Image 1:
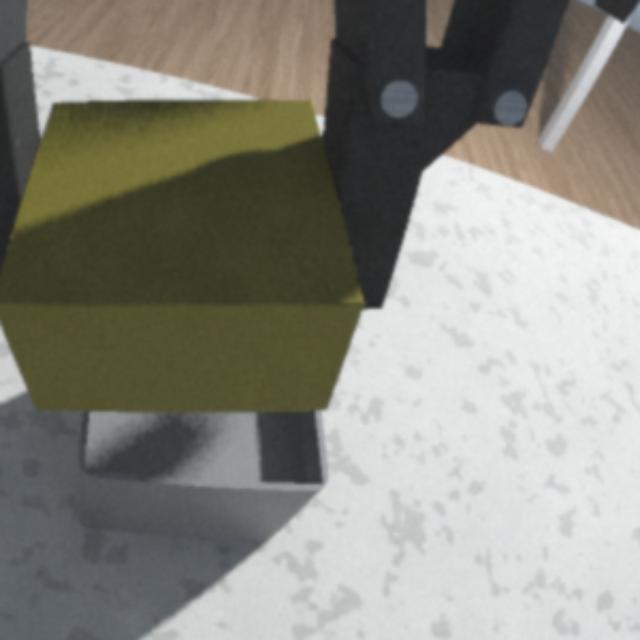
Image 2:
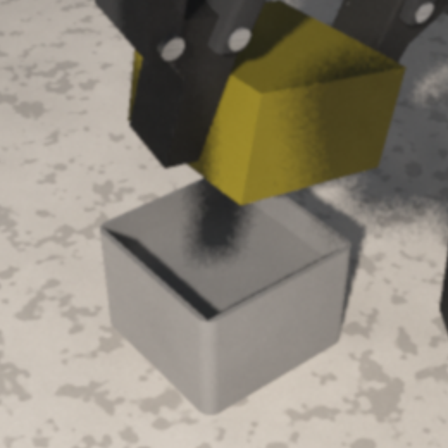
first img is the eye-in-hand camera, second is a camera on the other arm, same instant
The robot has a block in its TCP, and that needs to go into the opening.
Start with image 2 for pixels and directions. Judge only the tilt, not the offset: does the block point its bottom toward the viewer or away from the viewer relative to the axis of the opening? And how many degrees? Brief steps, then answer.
If it were straight, the block would be seen about 58° from end-on
It's seen about 64° from end-on
Its top leans 64 - 58 = 6° away from the viewer, so its bottom points toward the viewer
So: Toward, 6 degrees
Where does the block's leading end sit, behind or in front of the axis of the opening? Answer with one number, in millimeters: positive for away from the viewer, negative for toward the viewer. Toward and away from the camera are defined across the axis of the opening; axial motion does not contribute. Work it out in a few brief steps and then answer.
Image 2: bottom at (252, 144), opening at (223, 236)
Image 1: bottom at (182, 299), opening at (207, 376)
Let g be the gap along the axis, d the offset away from image 2's camera, and s the offset to the right in image 2
s ≈ 6.6 mm
In image 2 it looks 20.9 mm out along the axis: 0.79 g + 0.62 d - 0.01 s = 20.9
In image 1 it looks 10.0 mm out along the axis: 0.55 g - 0.78 d + 0.3 s = 10.0
Solving: g = 22.3 mm, d = 5.4 mm
So: 5.4
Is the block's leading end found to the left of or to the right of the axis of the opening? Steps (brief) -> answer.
Bottom at (252, 144), opening at (223, 236)
Gap along the axis ≈ 22.3 mm
Pushed straight in, it lands at (250, 222)
Its miss has a component of 26.9 px to the right
Scale that way ≈ 4.1 px/mm
Offset = 26.9 / 4.1 = 6.6 mm
So: Right
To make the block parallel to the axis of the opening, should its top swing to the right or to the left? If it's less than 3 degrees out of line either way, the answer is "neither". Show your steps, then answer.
Bottom at (252, 144)
20 mm back along its center line: (268, 60)
If it were straight, that would be at (255, 64)
The difference has a component of 13.5 px to the right
At about 4.64 px/mm, that's 13.5 / 4.64 = 2.9 mm
Its top leans asin(2.9 / 20) = 8° that way, so its bottom points to the left
So: Left
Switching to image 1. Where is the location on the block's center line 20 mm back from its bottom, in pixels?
(180, 206)
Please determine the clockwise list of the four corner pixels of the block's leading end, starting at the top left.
(72, 212), (295, 211), (326, 411), (36, 410)
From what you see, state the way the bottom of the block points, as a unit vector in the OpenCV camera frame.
[0.01, 0.67, 0.74]
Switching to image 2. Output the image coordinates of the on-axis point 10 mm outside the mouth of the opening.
(223, 202)
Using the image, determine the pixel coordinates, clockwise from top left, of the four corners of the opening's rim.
(101, 226), (237, 166), (348, 245), (207, 320)
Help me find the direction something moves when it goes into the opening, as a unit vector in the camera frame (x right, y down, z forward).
[0.00, 0.72, 0.69]
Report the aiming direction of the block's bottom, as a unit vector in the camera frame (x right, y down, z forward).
[-0.15, 0.79, 0.60]
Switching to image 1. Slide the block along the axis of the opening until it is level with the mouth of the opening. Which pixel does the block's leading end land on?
(162, 372)
